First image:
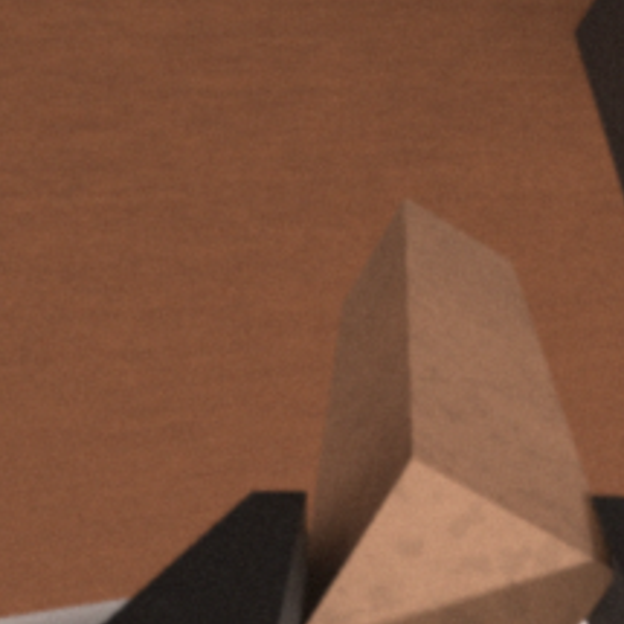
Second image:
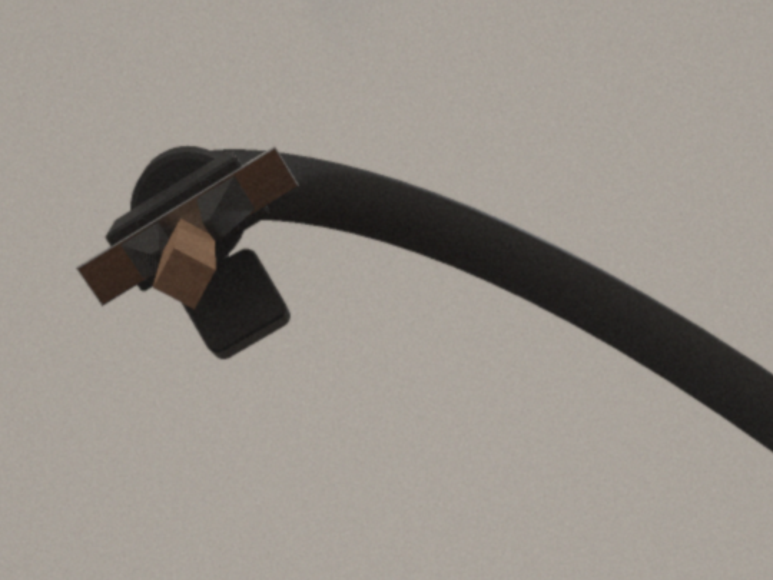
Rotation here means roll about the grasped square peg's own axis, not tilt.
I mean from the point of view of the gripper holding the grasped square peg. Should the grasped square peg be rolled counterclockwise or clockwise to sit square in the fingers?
counterclockwise

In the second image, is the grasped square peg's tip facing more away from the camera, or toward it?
toward

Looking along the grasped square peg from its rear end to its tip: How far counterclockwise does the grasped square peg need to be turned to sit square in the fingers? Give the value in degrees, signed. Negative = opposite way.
29.7

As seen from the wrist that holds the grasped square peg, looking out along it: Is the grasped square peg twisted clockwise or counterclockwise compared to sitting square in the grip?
clockwise
